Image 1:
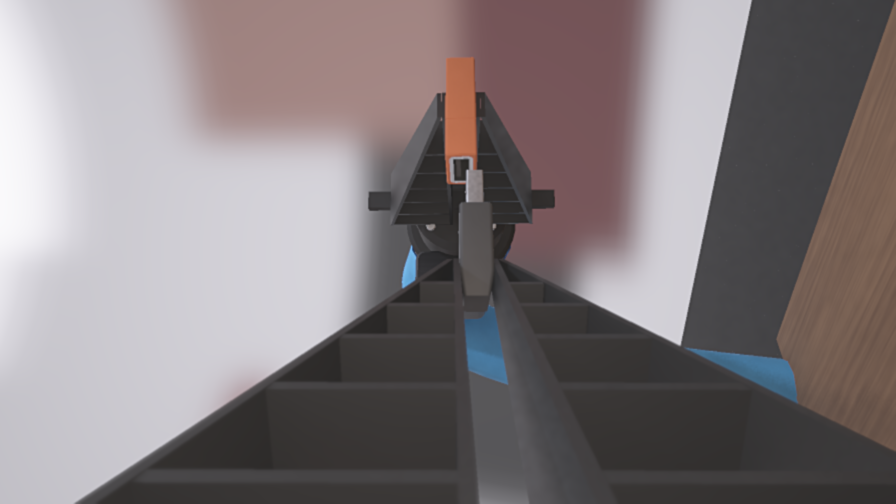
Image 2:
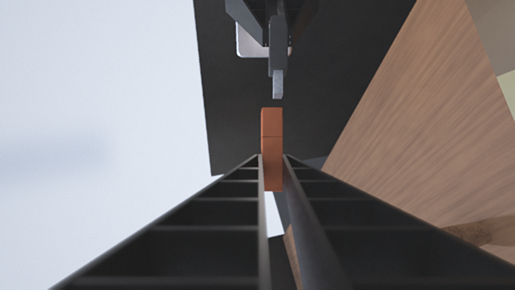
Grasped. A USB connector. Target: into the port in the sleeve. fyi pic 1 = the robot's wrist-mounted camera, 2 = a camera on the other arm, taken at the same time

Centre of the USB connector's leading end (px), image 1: (473,180)
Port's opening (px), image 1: (461,170)
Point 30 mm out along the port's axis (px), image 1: (462,259)
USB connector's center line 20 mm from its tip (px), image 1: (475,242)
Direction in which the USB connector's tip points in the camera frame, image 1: [0.00, -0.91, 0.41]
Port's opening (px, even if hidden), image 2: (271,110)
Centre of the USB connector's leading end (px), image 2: (277,96)
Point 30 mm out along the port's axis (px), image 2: (271,47)
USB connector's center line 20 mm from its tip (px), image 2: (277,56)
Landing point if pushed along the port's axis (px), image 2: (278,111)
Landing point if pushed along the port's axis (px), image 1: (473,158)
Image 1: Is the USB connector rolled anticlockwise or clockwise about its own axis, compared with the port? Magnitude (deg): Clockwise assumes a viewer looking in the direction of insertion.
Clockwise, 2°
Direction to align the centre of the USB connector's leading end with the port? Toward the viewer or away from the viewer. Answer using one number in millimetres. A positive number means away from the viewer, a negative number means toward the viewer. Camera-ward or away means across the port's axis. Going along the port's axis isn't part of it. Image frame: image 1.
+5.9
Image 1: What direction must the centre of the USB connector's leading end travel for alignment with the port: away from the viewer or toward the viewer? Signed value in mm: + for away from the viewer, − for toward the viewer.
+5.9
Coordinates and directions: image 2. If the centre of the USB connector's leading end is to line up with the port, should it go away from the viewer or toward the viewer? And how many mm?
Toward, 6.1 mm
